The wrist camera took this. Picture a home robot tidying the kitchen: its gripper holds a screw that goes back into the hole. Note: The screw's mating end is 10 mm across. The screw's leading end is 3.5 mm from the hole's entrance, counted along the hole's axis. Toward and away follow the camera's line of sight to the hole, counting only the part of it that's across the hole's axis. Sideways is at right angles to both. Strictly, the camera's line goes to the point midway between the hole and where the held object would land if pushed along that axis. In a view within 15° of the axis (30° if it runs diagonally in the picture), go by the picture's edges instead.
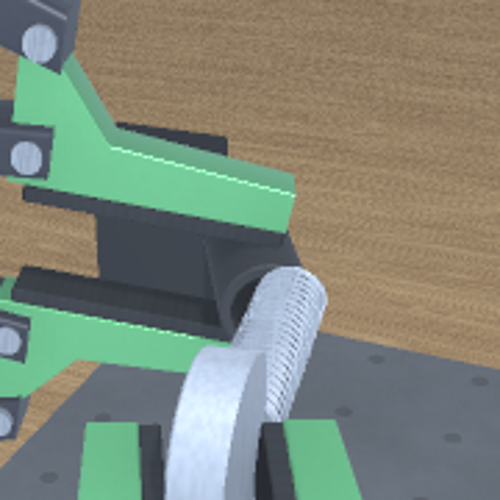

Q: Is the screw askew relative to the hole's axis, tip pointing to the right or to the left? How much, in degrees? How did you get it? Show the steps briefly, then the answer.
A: Tip at (291, 297)
30 mm back along its center line: (242, 417)
If it were straight, that would be at (328, 401)
The difference has a component of 86.3 px to the left
At about 8.77 px/mm, that's 86.3 / 8.77 = 9.8 mm
Its tail end leans asin(9.8 / 30) = 19° that way, so its tip points to the right
Answer: Right, 19 degrees
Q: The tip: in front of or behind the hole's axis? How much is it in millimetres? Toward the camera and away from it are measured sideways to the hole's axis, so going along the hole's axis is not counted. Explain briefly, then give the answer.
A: Tip at (291, 297), hole at (267, 310)
Gap along the axis ≈ 3.5 mm
Pushed straight in, it lands at (287, 287)
Its miss has a component of 14.8 px toward the viewer
Scale that way ≈ 6.46 px/mm
Offset = 14.8 / 6.46 = 2.3 mm
Answer: In front, 2.3 mm
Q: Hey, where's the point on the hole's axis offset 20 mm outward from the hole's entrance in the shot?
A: (286, 374)
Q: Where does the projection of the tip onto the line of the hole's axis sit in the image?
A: (270, 320)
